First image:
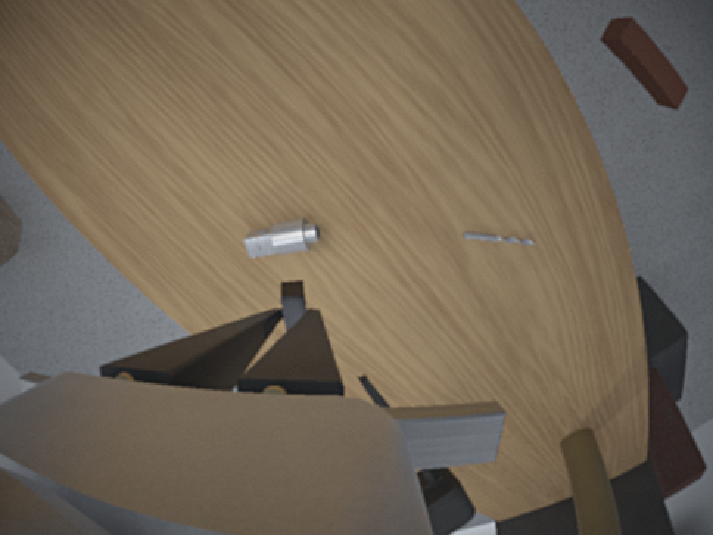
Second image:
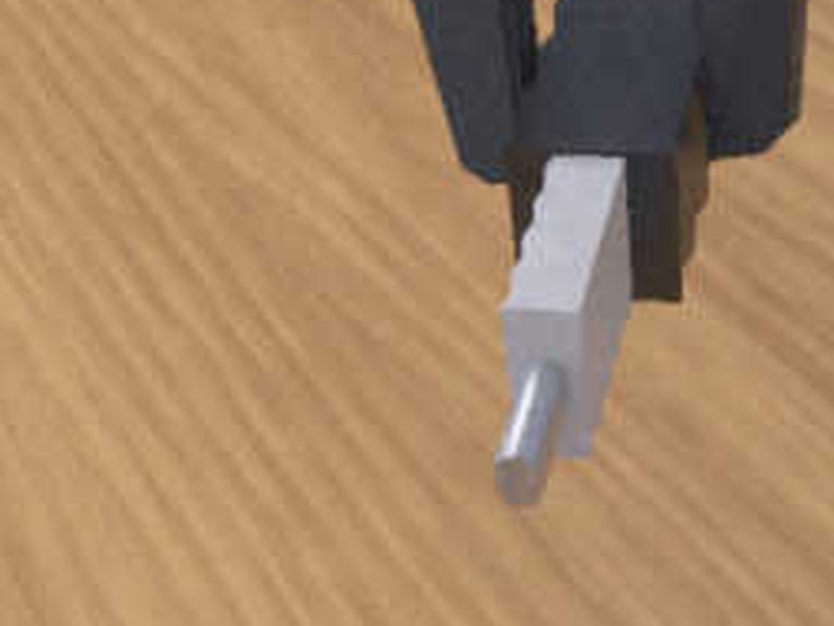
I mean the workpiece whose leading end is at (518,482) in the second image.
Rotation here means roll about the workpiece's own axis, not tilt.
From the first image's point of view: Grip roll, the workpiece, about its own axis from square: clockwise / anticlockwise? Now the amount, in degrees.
anticlockwise, 10°
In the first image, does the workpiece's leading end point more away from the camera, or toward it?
away
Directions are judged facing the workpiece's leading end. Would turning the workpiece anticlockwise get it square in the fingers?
yes
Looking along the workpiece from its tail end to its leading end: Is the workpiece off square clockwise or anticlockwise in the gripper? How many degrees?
anticlockwise, 10°
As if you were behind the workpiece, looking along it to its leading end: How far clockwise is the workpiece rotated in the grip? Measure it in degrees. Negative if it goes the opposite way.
-10
